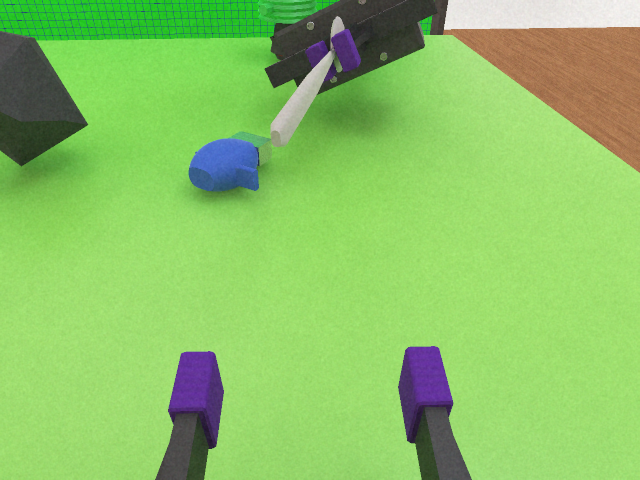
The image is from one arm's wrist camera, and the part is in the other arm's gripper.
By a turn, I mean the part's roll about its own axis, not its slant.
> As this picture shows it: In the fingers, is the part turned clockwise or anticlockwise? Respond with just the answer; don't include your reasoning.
clockwise

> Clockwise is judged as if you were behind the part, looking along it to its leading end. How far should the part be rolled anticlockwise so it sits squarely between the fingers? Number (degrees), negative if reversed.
-19.0

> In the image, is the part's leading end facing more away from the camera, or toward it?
toward

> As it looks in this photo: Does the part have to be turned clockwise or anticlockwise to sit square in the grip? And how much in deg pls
anticlockwise, 19.0 deg
